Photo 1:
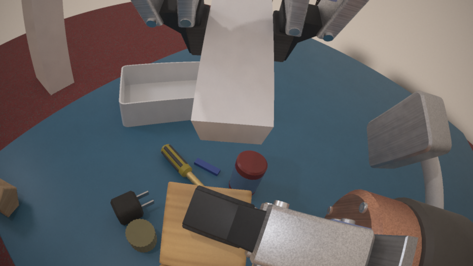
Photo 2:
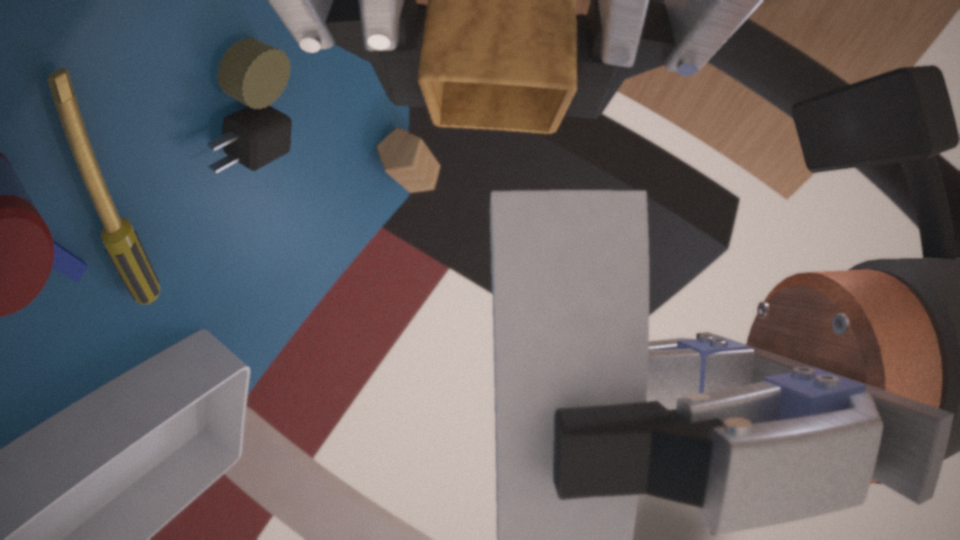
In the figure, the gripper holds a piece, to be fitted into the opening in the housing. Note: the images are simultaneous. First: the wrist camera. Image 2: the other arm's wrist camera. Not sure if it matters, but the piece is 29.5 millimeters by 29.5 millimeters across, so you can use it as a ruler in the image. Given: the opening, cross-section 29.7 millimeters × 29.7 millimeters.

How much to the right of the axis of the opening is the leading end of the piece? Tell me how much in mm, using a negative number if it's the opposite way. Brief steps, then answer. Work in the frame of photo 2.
Leading end at [558, 201], opening at [495, 108]
Gap along the axis ≈ 22.6 mm
Pushed straight in, it lands at [562, 104]
Its miss has a component of 66.4 px to the right
Scale that way ≈ 4.3 px/mm
Offset = 66.4 / 4.3 = 15.4 mm
Final answer: 15.4
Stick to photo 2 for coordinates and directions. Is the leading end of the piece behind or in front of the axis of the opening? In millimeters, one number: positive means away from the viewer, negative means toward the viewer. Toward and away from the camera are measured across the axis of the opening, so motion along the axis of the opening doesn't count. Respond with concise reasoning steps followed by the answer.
Photo 2: leading end at [558, 201], opening at [495, 108]
Photo 1: leading end at [231, 134], opening at [211, 190]
Let g be the gap along the axis, d the offset away from photo 2's camera, and s the offset to the right in photo 2
s ≈ 15.4 mm
In photo 2 it looks 18.8 mm out along the axis: 0.94 g + 0.35 d - 0.03 s = 18.8
In photo 1 it looks 5.4 mm across the axis (right is positive): -1.0 d + 0.01 s = 5.4
Solving: g = 22.4 mm, d = -5.2 mm
Final answer: -5.2
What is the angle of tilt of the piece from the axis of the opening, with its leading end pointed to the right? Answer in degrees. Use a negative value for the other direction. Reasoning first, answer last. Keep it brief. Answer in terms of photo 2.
Leading end at [558, 201]
50 mm back along its center line: [560, 424]
If it were straight, that would be at [541, 425]
The difference has a component of 19.4 px to the right
At about 4.39 px/mm, that's 19.4 / 4.39 = 4.4 mm
Its rear end leans asin(4.4 / 50) = 5° that way, so its leading end points to the left
Final answer: -5
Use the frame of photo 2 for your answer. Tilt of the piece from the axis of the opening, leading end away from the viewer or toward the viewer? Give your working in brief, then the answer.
Leading end at [558, 201]
50 mm back along its center line: [560, 424]
If it were straight, that would be at [541, 425]
The difference has a component of 2.2 px away from the viewer
At about 1.48 px/mm, that's 2.2 / 1.48 = 1.5 mm
Its rear end leans asin(1.5 / 50) = 2° that way, so its leading end points toward the viewer
Final answer: toward
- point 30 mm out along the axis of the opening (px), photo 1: [218, 129]
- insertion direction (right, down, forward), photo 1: [-0.09, 0.93, -0.35]
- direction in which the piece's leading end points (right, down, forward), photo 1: [-0.07, 0.96, -0.26]
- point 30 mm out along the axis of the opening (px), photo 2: [487, 232]
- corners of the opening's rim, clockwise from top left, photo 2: [425, 81], [568, 90], [548, 132], [439, 125]
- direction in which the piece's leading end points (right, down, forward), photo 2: [-0.02, -1.00, -0.02]
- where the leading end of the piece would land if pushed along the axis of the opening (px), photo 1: [226, 188]
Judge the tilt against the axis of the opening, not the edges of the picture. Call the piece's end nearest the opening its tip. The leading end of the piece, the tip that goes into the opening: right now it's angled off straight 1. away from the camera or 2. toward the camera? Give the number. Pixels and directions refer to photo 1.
1
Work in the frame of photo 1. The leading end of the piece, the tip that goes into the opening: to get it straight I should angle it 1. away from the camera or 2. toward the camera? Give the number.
2
